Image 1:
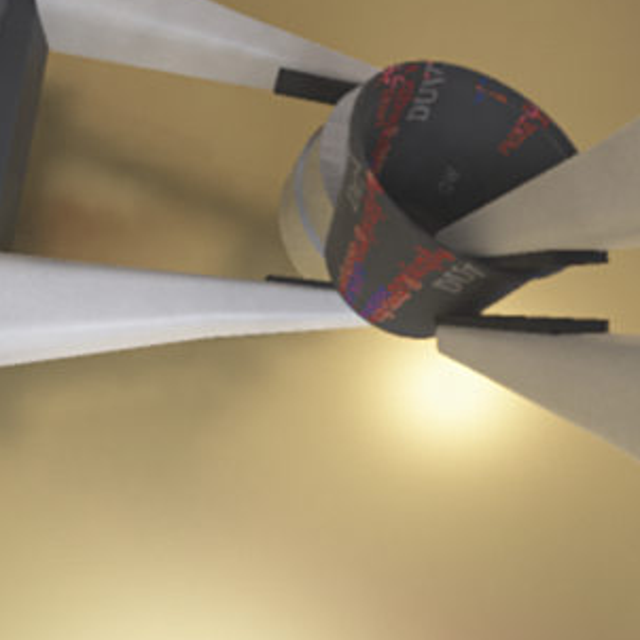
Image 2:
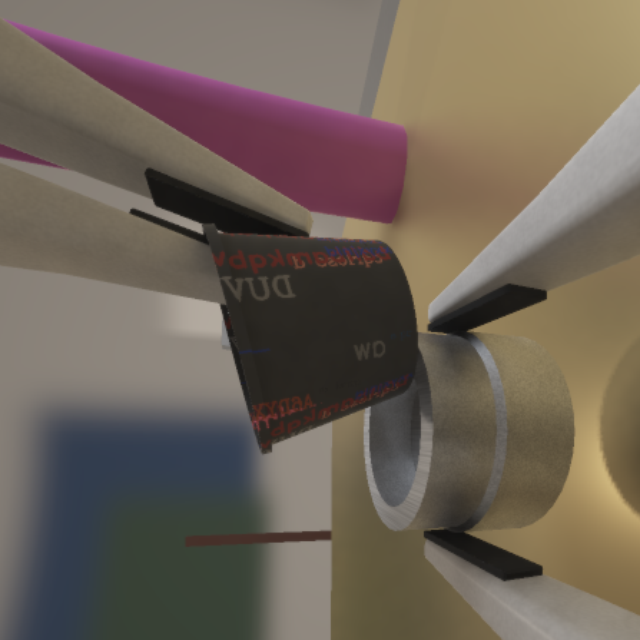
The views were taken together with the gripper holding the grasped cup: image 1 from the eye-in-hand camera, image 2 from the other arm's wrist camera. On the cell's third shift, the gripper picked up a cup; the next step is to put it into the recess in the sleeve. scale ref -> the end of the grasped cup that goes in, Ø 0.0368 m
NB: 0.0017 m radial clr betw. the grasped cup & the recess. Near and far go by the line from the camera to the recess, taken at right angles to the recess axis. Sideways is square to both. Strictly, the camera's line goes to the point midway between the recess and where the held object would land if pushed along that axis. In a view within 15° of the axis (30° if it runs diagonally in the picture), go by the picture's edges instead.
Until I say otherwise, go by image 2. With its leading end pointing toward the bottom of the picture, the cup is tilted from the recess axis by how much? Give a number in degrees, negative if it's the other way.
-15

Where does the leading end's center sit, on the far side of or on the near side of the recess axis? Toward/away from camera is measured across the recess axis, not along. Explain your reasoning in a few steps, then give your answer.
Image 2: leading end at (382, 322), recess at (390, 430)
Image 1: leading end at (403, 265), recess at (421, 173)
Let g be the gap along the axis, d the offset away from image 2's camera, and s the offset downward in image 2
s ≈ -27.3 mm
In image 2 it looks 2.3 mm out along the axis: 0.94 g + 0.33 d + 0.05 s = 2.3
In image 1 it looks 12.1 mm across the axis (down is positive): 0.84 d - 0.55 s = 12.1
Solving: g = 5.1 mm, d = -3.5 mm
Final answer: near side

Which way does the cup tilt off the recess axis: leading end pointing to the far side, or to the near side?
far side

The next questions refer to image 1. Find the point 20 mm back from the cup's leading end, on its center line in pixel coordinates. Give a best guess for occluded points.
(443, 211)

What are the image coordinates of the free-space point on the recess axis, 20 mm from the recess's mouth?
(462, 133)

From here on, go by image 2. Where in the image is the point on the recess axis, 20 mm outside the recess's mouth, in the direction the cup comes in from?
(315, 429)

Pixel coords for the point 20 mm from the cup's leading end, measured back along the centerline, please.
(303, 336)

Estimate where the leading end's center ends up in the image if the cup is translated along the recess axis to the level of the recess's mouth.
(401, 324)

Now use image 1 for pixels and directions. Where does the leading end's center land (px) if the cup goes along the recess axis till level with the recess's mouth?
(394, 271)
